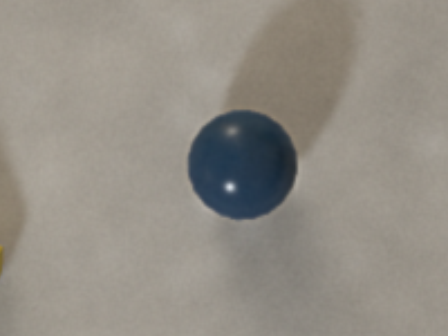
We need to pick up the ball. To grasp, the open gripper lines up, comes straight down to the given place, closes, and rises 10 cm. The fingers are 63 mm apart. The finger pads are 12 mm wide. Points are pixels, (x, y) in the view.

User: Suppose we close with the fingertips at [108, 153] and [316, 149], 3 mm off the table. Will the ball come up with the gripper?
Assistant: Yes
